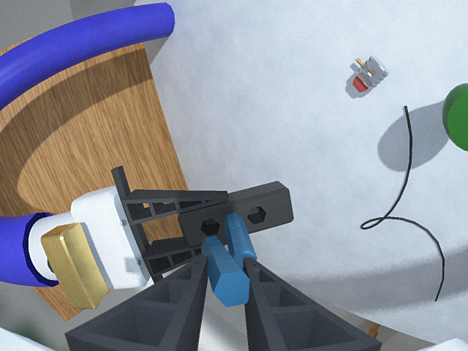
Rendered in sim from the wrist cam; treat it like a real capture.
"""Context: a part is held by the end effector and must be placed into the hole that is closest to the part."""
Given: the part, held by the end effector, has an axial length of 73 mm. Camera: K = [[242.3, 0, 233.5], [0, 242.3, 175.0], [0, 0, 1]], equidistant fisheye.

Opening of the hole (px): [210, 227]
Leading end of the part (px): [211, 246]
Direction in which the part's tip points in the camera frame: [-0.19, 0.09, 0.98]
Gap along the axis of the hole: 25 mm
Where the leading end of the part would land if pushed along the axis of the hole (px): [211, 229]
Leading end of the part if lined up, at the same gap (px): [210, 243]
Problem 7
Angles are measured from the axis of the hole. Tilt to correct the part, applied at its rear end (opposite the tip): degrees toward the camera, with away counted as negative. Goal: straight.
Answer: -16°
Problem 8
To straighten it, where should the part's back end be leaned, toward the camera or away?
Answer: It should be leaned away from the camera.
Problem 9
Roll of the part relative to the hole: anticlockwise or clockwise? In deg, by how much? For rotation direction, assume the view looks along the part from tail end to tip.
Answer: 8 deg clockwise
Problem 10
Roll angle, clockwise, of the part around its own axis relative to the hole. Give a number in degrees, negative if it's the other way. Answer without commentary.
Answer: +8
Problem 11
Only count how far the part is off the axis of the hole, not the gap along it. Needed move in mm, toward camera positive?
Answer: 2 mm
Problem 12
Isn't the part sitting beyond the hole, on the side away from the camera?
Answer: Yes
